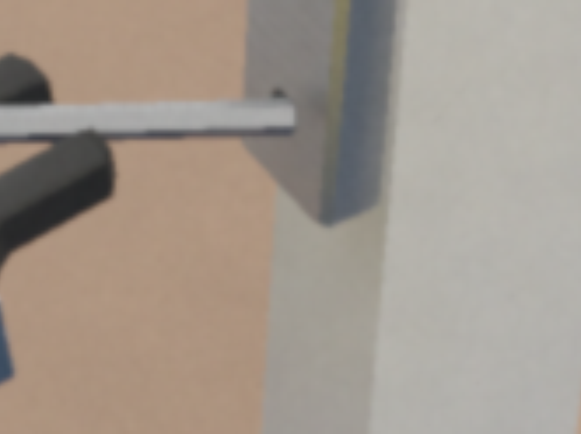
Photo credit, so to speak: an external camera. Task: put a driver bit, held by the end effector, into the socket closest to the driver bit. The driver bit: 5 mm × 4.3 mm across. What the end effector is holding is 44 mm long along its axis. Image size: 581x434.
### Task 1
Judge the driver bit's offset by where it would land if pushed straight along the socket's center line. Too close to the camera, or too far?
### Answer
Too close.

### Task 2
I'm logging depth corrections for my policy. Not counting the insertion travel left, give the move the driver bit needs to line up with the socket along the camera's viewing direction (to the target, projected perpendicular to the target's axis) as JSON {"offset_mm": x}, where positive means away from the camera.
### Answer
{"offset_mm": 6.2}

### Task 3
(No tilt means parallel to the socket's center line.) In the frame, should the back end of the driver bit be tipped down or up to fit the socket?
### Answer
down

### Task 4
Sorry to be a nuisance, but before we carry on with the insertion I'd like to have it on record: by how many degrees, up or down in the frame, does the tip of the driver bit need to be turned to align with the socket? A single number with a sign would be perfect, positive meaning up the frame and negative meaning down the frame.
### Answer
+21.5°

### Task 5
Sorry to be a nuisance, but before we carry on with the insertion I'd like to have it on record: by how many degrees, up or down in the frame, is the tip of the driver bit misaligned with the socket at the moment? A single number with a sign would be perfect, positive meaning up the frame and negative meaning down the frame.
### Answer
-21.5°

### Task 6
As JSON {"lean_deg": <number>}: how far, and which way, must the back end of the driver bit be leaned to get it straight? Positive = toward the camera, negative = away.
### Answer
{"lean_deg": 21.0}

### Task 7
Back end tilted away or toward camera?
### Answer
away

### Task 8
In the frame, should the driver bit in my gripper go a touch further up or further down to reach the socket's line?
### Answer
up

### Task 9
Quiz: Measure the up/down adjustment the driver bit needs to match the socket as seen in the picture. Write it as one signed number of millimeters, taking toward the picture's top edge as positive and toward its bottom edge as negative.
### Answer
+1.8 mm

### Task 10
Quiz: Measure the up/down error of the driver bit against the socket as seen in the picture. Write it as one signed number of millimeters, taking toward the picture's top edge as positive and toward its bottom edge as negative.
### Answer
-1.8 mm
